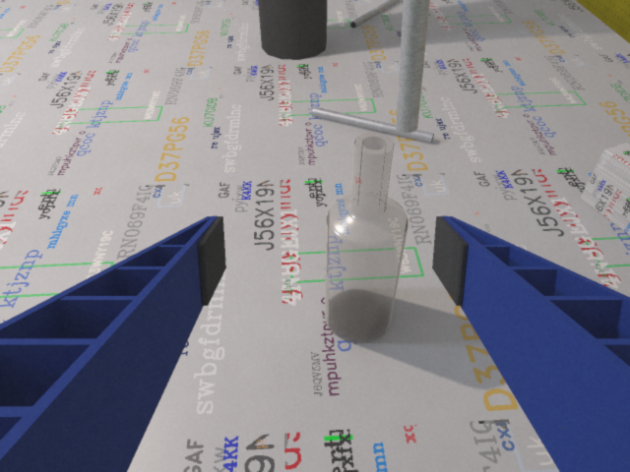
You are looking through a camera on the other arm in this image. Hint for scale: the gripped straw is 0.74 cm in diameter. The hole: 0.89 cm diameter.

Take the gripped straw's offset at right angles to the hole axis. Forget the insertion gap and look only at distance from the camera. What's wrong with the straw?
Too close to the camera.
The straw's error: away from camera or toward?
Toward the camera.
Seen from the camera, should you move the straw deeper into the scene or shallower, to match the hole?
Deeper
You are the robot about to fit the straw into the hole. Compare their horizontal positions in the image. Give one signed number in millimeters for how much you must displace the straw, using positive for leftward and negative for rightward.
+10.7 mm
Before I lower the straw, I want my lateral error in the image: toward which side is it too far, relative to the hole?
The right.
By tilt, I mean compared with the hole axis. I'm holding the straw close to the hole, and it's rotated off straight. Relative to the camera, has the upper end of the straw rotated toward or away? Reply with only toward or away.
away
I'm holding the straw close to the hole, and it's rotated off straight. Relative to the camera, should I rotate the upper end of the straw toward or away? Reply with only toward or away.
toward
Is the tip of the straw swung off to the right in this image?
Yes.
